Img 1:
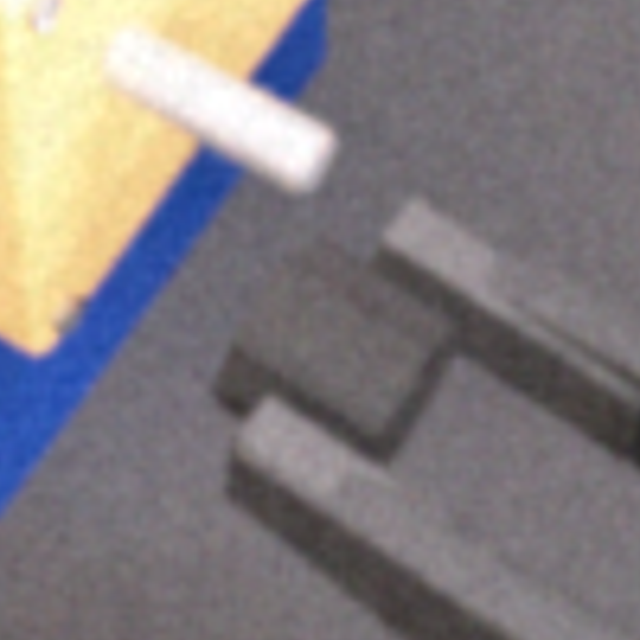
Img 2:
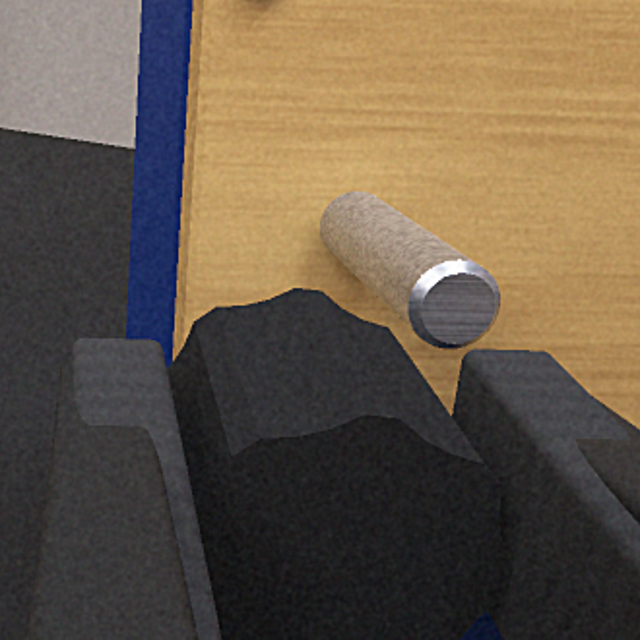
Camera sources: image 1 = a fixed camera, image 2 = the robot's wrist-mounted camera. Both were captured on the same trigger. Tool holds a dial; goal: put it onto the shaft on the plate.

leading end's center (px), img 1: (266, 316)
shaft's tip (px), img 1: (319, 166)
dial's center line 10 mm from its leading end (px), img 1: (341, 366)
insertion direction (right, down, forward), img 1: [-0.85, -0.41, 0.33]
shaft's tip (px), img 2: (458, 308)
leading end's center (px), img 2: (280, 408)
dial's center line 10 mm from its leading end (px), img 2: (309, 480)
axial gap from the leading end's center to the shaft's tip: 2.6 mm
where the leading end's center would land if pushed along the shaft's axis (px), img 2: (272, 394)
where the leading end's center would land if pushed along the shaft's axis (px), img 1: (246, 305)
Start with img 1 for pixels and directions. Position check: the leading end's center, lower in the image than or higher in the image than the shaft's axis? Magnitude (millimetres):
lower, 17.4 mm
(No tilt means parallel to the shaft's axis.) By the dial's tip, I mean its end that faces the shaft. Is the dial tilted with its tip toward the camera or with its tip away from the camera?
It's tilted 4° with its tip toward the camera.
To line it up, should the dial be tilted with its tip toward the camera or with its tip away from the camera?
Tilt it 4° with its tip away from the camera.
